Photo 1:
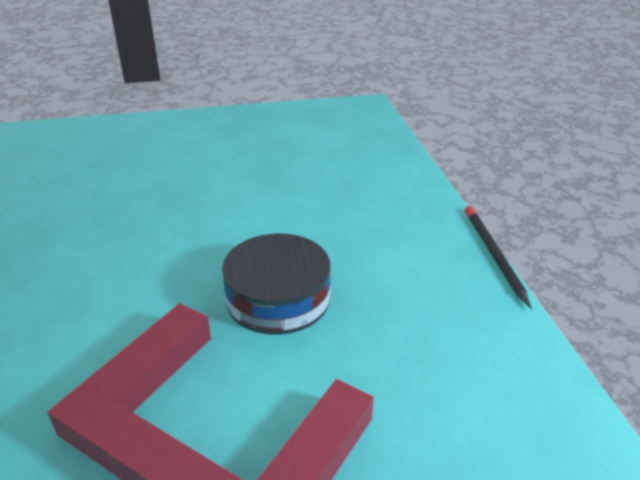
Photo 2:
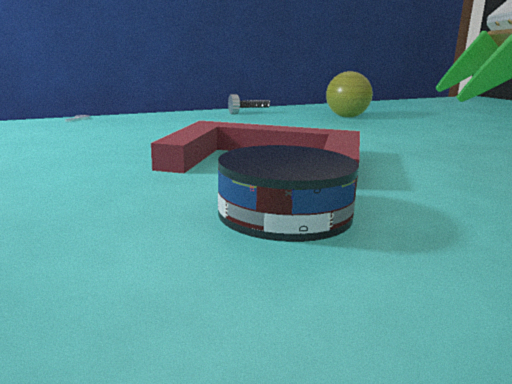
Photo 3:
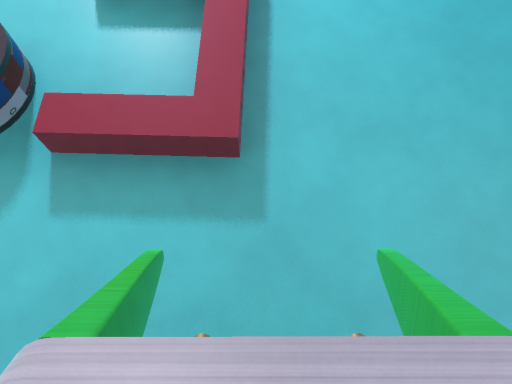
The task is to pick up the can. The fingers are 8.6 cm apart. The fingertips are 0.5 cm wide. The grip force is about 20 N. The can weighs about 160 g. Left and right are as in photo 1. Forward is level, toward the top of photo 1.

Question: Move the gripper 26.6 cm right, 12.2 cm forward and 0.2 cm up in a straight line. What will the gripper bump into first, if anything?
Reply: Nothing
